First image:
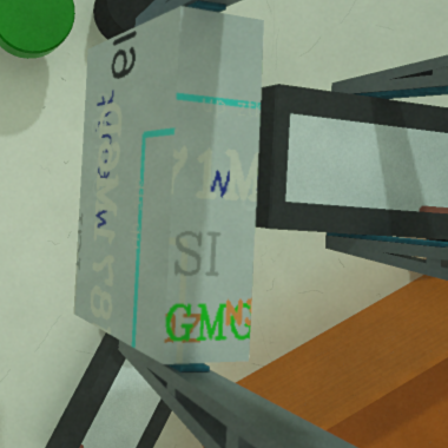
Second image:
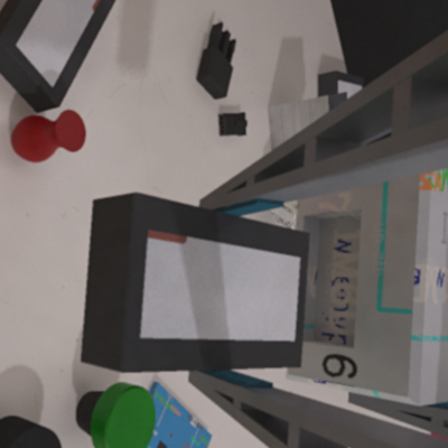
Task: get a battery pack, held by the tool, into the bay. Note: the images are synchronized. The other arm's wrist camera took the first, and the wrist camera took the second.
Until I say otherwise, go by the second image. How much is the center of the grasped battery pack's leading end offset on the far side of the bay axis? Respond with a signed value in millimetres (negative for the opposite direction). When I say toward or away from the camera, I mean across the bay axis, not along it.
0.2
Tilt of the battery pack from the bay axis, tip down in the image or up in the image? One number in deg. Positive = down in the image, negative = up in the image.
0.8
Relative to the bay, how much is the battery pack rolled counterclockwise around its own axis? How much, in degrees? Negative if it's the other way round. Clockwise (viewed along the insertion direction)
0.0
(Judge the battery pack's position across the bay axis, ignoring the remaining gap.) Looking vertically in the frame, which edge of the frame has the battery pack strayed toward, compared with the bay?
The bottom edge
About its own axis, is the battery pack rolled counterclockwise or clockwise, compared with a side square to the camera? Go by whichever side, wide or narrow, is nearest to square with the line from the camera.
counterclockwise
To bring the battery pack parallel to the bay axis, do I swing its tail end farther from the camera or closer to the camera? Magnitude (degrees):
1.2 degrees farther
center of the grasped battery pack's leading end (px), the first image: (252, 156)
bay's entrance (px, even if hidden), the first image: (184, 179)
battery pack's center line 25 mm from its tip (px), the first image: (320, 163)
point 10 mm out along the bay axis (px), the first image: (214, 181)
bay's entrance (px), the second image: (327, 278)
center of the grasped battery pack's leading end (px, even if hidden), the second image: (282, 298)
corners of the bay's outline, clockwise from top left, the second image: (303, 214), (361, 209), (353, 348), (295, 340)
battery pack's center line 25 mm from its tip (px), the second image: (232, 293)
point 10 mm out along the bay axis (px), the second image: (310, 276)
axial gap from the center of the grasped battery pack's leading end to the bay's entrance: 23.4 mm
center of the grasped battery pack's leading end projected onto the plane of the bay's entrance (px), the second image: (323, 301)
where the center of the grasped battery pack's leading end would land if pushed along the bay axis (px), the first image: (183, 150)
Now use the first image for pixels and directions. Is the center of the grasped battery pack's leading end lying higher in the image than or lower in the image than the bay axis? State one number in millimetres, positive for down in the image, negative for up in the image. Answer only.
-8.1
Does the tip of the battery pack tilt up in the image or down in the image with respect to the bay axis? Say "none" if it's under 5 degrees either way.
none
